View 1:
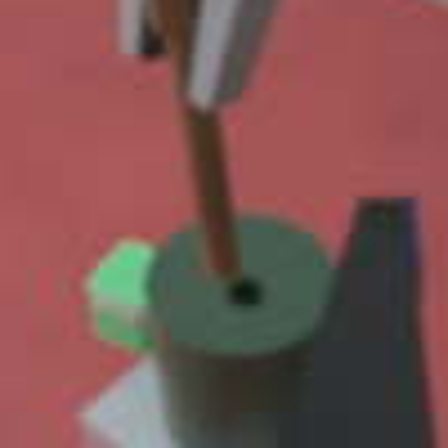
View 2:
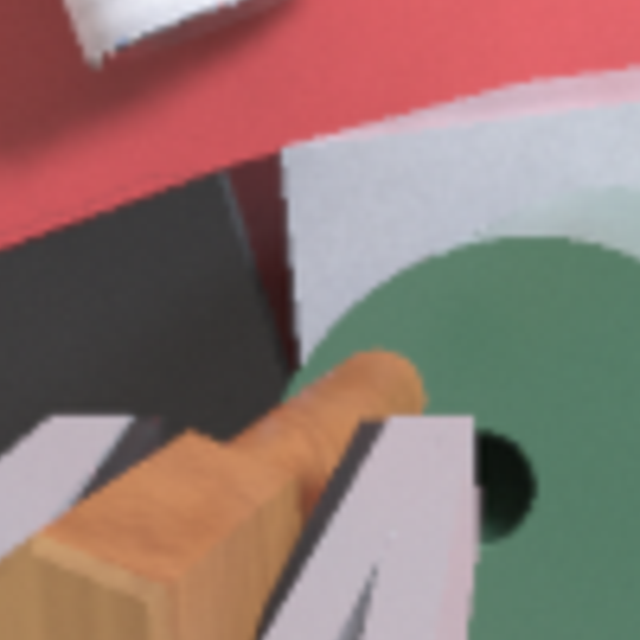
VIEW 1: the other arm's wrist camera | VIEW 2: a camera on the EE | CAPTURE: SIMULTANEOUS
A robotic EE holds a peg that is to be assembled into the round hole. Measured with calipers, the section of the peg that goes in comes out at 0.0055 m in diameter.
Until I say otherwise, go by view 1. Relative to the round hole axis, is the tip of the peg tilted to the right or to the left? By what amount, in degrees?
4° right
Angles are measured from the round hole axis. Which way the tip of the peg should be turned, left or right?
It should be turned to the left.
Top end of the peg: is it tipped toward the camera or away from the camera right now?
away
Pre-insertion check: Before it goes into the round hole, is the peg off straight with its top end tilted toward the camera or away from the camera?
Its top end is tilted 2° away from the camera.
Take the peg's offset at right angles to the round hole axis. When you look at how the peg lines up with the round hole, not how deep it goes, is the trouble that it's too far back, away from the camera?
No
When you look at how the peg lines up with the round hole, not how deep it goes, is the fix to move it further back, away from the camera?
Yes
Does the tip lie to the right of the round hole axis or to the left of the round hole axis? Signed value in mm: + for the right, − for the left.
-3
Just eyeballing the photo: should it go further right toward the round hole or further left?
It should go further right.
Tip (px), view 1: [223, 270]
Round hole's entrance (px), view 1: [247, 292]
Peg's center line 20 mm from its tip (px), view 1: [207, 167]
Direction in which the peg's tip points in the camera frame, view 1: [0.04, 0.73, 0.69]
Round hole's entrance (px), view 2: [478, 489]
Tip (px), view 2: [374, 400]
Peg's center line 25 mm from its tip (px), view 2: [288, 474]
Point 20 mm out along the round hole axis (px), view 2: [401, 565]
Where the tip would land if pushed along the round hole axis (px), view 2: [425, 365]
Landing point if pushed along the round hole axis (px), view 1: [227, 326]
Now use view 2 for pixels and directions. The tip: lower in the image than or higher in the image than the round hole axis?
Higher
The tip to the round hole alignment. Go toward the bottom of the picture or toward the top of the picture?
Down
